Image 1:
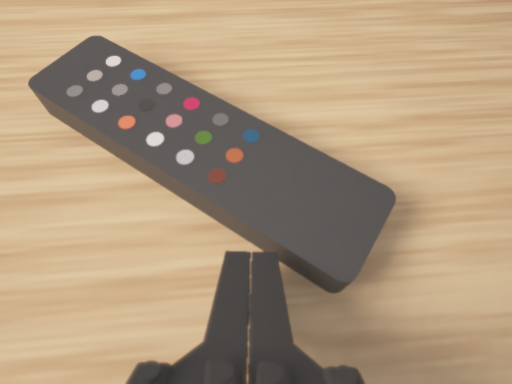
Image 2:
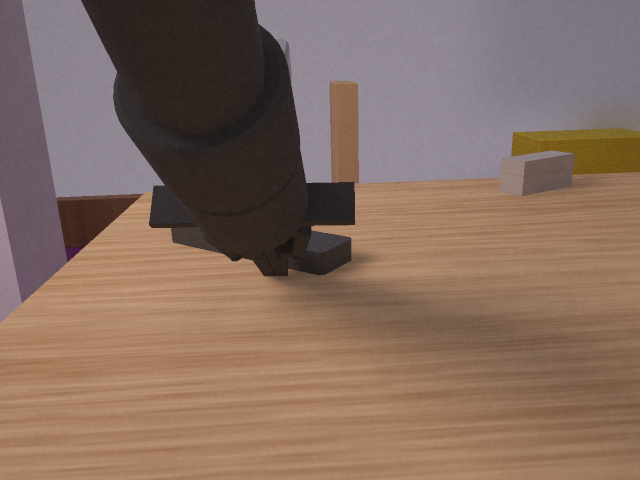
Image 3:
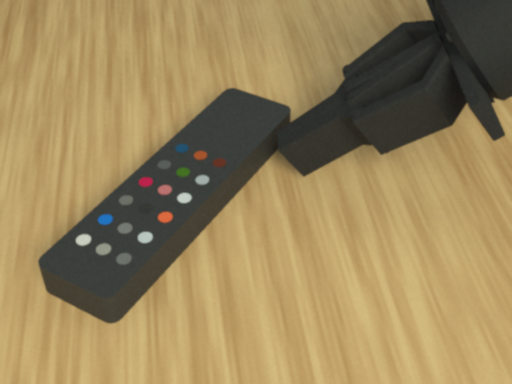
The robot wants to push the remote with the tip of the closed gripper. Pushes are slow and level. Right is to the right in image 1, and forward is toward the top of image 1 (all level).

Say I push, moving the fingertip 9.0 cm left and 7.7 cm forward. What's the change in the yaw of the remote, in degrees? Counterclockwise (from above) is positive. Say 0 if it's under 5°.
0
